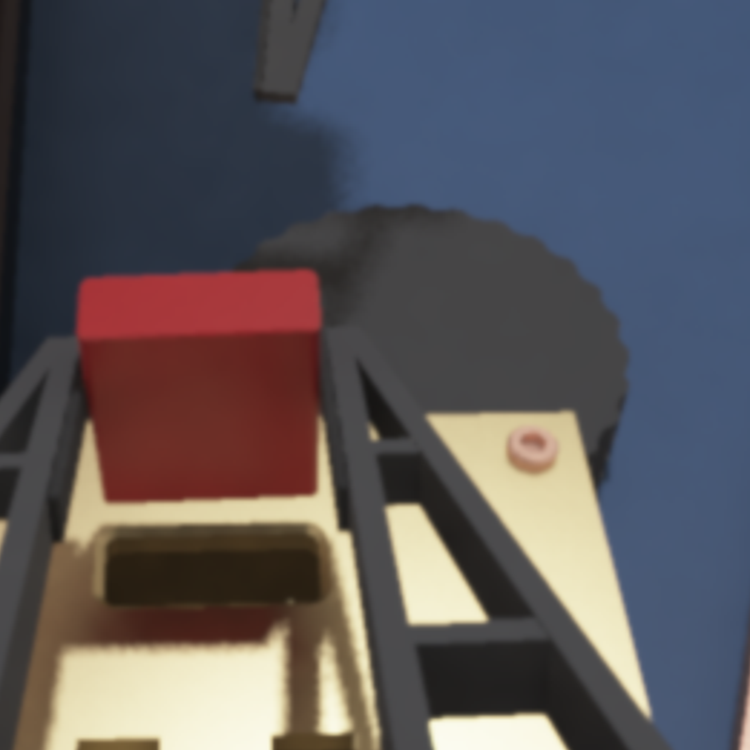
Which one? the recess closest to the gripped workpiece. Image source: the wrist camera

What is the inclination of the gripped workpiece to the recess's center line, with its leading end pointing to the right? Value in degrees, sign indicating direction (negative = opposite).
2.1
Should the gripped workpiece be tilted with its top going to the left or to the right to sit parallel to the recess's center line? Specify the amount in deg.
2.1° right
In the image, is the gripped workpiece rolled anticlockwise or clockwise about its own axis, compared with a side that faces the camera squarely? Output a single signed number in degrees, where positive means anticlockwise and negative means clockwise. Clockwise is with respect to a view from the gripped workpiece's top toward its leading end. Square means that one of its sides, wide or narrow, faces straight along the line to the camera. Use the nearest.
-2.7
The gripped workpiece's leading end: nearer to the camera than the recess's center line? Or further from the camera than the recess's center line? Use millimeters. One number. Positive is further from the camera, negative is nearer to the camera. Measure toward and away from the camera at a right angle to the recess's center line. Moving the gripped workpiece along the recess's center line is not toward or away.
4.1
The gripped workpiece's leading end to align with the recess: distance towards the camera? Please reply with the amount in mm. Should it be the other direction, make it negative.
4.1
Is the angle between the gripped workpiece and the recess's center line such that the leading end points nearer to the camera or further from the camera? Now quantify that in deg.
0.7° further
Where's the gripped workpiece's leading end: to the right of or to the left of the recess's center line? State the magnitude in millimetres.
0.1 mm left
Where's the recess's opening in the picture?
(212, 563)
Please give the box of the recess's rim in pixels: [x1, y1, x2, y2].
[101, 527, 323, 601]
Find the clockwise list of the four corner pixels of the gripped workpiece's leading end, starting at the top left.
(105, 445), (315, 437), (319, 498), (102, 506)
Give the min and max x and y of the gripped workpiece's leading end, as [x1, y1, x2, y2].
[102, 437, 319, 506]
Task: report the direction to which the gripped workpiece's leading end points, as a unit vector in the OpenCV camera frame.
[0.02, 0.70, 0.71]
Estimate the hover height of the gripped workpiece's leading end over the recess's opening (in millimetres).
9.1
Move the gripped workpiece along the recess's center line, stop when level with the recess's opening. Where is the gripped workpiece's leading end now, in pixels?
(211, 530)
